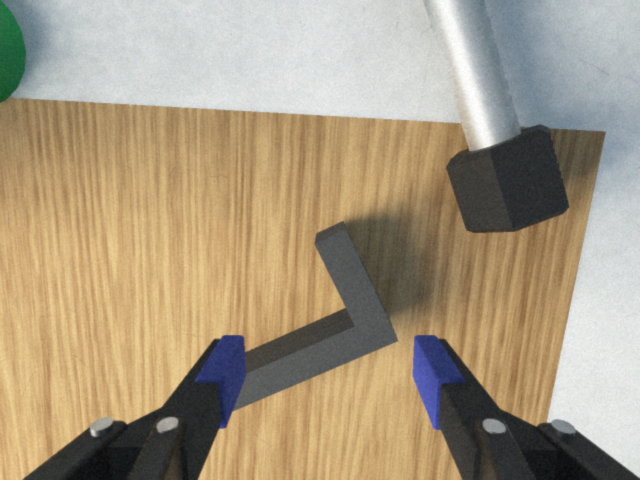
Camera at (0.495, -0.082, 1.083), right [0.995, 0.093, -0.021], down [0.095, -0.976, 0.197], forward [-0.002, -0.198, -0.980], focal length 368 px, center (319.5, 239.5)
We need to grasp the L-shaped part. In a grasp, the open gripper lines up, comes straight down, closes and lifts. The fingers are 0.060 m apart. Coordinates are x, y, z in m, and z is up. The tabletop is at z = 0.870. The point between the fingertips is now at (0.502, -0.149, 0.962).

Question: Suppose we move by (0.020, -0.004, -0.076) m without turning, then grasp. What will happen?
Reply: It's held firmly, and lifts cleanly.
